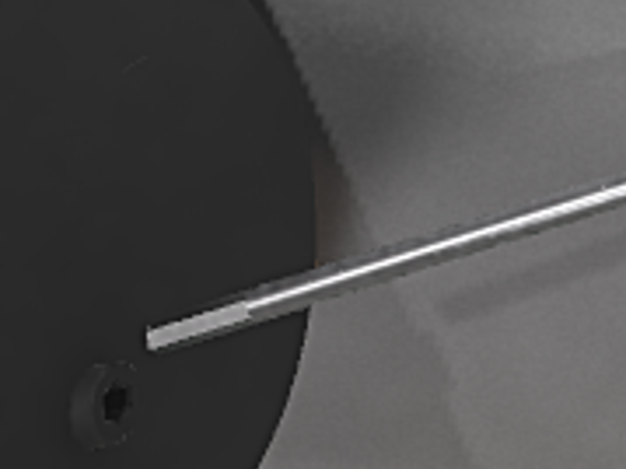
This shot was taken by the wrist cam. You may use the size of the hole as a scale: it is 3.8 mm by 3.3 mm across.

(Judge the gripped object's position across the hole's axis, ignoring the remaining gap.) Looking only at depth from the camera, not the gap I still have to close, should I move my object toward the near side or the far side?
Toward the near side.

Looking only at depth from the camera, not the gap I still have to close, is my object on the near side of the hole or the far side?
It's on the far side.

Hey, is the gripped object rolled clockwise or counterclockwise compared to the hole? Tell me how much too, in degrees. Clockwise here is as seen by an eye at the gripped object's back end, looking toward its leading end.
Unclear from this view: probably between 12° clockwise and 22° counterclockwise. A closer look or another angle would help.

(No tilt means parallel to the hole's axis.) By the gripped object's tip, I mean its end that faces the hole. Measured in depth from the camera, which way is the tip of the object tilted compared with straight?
Toward the camera

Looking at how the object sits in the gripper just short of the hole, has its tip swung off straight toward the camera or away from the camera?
Its tip has swung 11° toward the camera.

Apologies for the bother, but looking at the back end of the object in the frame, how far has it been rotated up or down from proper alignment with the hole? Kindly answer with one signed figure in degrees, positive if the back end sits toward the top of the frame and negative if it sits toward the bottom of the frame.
+9°

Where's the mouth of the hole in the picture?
[118, 402]

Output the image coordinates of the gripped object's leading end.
[152, 338]

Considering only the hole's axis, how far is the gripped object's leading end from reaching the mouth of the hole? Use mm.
2.5 mm

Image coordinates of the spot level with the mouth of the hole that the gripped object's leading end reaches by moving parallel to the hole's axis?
[129, 341]

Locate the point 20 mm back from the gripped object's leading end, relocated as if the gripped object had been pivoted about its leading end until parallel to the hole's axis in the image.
[338, 306]

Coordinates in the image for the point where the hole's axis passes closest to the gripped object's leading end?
[141, 398]

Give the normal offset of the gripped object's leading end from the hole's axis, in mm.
5.7
